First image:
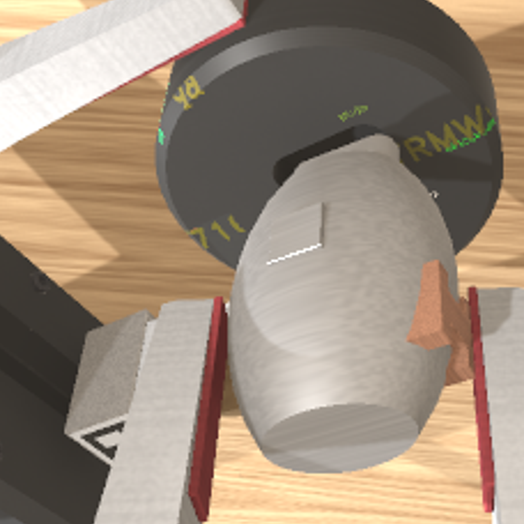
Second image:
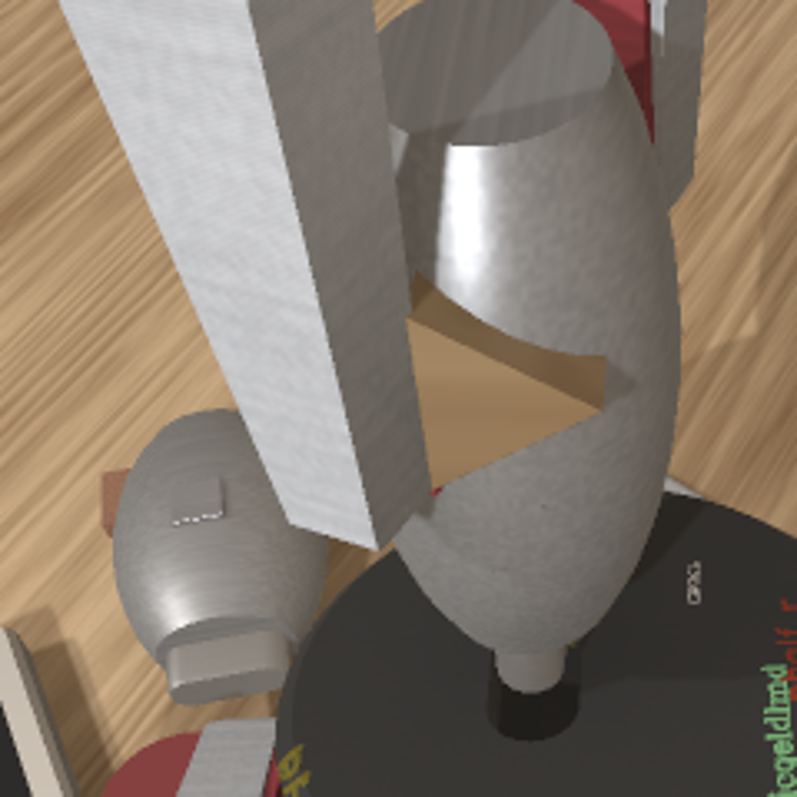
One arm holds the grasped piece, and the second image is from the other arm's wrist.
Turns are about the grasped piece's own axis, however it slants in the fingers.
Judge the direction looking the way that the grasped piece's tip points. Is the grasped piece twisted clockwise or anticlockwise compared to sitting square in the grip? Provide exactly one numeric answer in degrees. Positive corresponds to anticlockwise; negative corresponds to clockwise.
23.9

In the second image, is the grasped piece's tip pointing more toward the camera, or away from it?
away

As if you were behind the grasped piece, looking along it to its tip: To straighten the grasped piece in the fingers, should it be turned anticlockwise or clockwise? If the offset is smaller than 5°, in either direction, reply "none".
clockwise

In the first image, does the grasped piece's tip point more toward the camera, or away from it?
away

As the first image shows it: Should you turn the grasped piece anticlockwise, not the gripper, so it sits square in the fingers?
no
